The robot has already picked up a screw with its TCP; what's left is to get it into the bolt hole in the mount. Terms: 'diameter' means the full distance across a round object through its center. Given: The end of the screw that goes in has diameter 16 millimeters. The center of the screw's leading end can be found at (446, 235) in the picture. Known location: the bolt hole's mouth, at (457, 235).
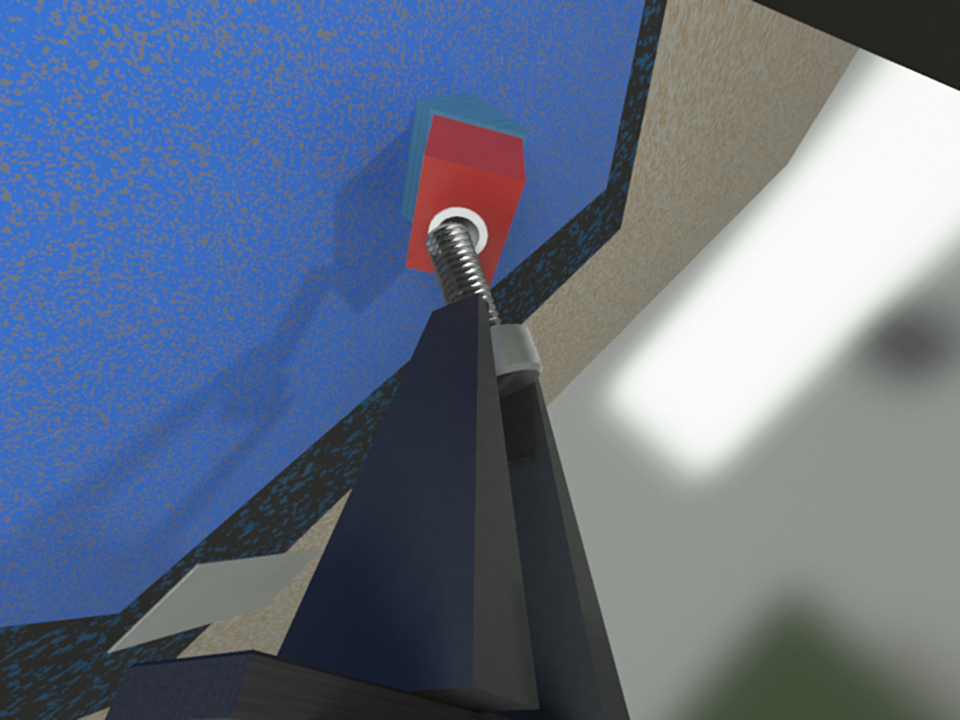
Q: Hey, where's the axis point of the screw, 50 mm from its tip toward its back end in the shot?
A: (490, 364)
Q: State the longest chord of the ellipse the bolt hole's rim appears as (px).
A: 43 px
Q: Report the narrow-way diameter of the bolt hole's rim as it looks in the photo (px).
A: 37 px
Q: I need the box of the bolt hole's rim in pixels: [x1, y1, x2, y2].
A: [436, 216, 479, 253]
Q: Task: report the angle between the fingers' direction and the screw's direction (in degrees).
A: 30°
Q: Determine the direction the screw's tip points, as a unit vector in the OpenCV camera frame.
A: [-0.30, -0.90, 0.31]
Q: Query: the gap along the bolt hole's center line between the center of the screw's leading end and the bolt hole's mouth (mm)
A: 9.8 mm
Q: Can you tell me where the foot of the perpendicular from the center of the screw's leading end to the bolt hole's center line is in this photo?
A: (456, 250)
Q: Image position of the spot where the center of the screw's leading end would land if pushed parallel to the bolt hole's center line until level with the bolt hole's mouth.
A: (448, 220)
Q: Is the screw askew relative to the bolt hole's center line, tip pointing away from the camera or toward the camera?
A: Toward
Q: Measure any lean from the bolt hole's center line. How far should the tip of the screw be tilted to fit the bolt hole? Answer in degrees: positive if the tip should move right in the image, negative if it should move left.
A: +22°
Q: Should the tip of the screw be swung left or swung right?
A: It should be swung right.
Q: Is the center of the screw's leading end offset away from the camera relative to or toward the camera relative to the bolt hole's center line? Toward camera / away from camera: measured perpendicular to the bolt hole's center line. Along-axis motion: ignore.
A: Toward
